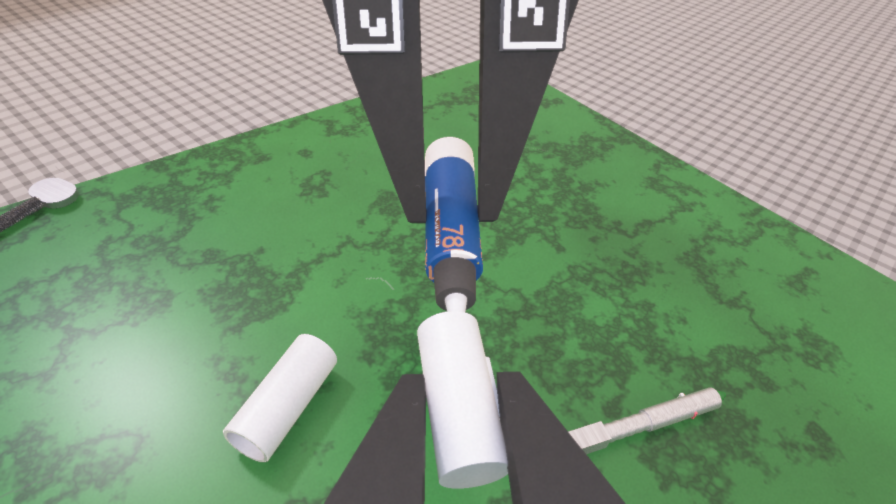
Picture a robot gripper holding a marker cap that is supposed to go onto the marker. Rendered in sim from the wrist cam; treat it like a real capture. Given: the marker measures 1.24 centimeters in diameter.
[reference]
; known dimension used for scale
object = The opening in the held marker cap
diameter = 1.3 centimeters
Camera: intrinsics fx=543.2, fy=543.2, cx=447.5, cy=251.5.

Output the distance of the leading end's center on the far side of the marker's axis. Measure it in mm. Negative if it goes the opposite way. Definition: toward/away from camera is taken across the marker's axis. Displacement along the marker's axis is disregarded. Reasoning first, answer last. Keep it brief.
Leading end at (447, 328), marker at (456, 320)
Gap along the axis ≈ 4.6 mm
Pushed straight on, it lands at (447, 313)
Its miss has a component of 7.5 px nearer to the camera
Scale that way ≈ 2.21 px/mm
Offset = 7.5 / 2.21 = 3.4 mm
So: -3.4
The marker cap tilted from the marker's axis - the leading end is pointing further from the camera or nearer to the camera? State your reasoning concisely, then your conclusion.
Leading end at (447, 328)
30 mm back along its center line: (468, 441)
If it were straight, that would be at (451, 440)
The difference has a component of 3.1 px further from the camera
At about 1.9 px/mm, that's 3.1 / 1.9 = 1.6 mm
Its tail end leans asin(1.6 / 30) = 3° that way, so its leading end points nearer to the camera
So: Nearer
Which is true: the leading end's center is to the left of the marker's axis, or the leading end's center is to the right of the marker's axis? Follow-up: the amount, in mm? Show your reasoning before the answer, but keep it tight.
Leading end at (447, 328), marker at (456, 320)
Gap along the axis ≈ 4.6 mm
Pushed straight on, it lands at (447, 313)
Its miss has a component of 9.6 px to the left
Scale that way ≈ 3.75 px/mm
Offset = 9.6 / 3.75 = 2.6 mm
So: Left, 2.6 mm
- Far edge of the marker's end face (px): (456, 324)
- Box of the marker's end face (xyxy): [450, 316, 463, 324]
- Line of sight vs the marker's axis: 54 deg
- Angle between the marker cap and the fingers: 28 deg
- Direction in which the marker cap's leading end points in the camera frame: [-0.16, -0.76, 0.63]
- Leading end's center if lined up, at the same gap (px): (457, 335)
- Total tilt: 8 deg
